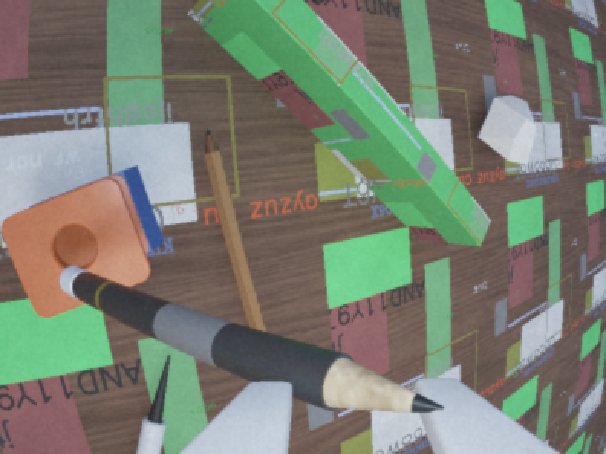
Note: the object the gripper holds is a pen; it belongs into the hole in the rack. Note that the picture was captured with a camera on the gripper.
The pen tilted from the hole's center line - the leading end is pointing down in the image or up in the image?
down
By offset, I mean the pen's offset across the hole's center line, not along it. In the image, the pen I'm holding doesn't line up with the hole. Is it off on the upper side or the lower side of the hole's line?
lower
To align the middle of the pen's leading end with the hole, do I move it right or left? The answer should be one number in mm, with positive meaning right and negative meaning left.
-1.2
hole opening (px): [74, 248]
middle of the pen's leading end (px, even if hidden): [71, 279]
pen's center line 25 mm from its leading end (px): [107, 296]
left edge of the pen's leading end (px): [61, 281]
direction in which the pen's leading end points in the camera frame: [-0.80, -0.02, 0.60]
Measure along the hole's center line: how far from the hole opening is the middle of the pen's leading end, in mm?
Can't tell exactly from nearly end-on: probably 6 to 22 mm. A side view would settle it.
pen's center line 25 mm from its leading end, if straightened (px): [56, 306]
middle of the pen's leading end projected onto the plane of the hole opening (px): [79, 266]
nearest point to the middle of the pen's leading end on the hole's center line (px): [65, 259]
